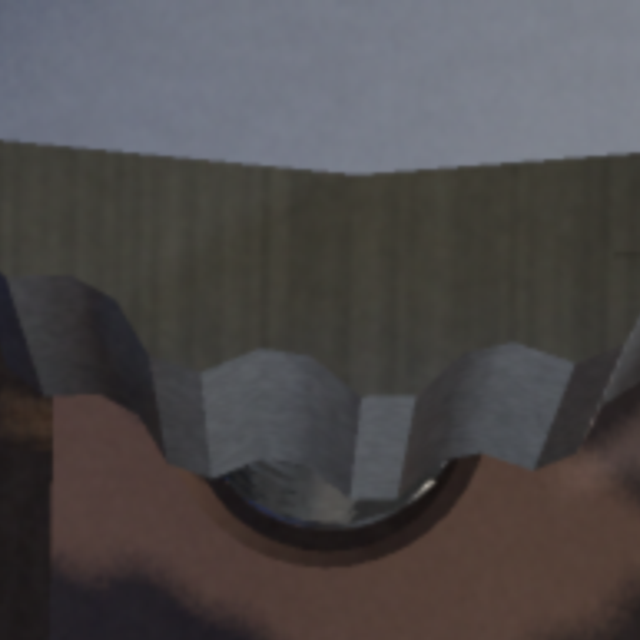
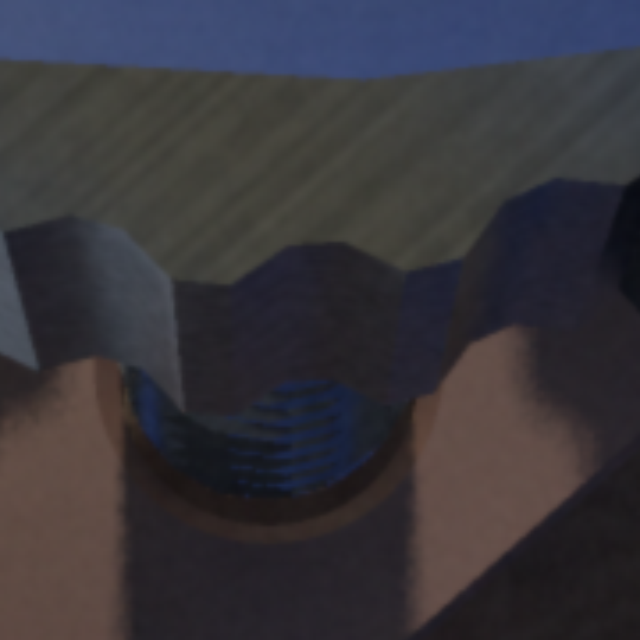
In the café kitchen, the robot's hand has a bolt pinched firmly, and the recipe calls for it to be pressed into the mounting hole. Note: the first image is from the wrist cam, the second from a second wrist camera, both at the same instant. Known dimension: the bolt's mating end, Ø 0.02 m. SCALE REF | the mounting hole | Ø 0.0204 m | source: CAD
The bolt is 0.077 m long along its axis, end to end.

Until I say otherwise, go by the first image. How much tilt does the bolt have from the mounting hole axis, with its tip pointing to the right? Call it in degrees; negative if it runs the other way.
-1.5

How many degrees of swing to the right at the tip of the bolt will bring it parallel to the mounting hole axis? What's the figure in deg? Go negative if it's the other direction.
1.5

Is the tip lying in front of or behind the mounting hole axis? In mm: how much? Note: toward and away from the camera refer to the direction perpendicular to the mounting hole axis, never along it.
0.0 mm

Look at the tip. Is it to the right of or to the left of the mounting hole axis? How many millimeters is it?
right, 0.1 mm

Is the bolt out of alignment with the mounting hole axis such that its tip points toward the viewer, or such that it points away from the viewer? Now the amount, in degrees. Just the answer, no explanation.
away, 0.7 degrees

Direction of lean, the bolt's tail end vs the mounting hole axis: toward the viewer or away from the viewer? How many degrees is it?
toward, 0.7 degrees
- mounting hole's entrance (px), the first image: x=327, y=405
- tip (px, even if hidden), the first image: x=329, y=398
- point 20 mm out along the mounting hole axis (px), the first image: x=325, y=302
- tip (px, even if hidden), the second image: x=267, y=360
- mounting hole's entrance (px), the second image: x=268, y=369
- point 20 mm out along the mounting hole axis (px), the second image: x=272, y=263
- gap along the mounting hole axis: 1.5 mm
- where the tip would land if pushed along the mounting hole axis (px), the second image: x=267, y=367
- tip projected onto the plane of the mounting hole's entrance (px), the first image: x=329, y=405
